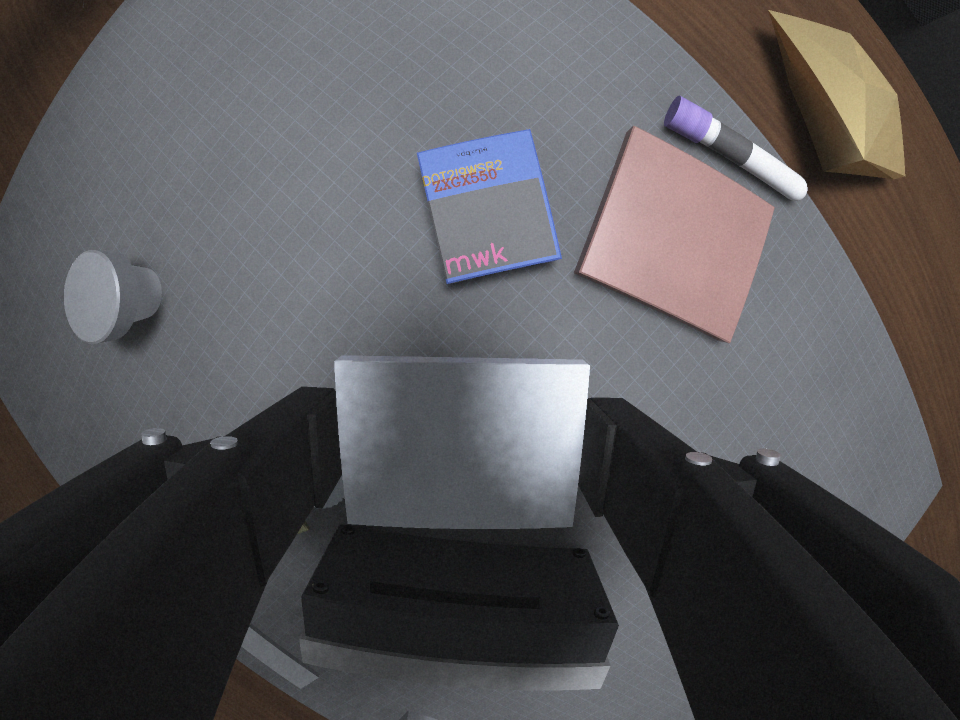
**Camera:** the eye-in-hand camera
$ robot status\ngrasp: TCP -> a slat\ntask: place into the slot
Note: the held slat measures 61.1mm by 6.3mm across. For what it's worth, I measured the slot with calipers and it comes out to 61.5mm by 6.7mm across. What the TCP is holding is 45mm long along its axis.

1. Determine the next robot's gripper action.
Swing the slat's back end 5° to the right and 3° further from the camera, pivoting on its leading end. Shift the slat 0.0010 m to the right and 0.0199 m further from the camera. Then push it straight in.
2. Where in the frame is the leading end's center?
(460, 523)
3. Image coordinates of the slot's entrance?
(454, 596)
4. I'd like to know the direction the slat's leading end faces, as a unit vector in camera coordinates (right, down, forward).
[-0.02, 0.98, 0.21]
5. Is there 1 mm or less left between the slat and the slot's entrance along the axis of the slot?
No
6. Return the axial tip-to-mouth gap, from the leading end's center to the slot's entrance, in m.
0.0429 m
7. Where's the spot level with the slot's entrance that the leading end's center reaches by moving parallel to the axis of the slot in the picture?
(446, 633)
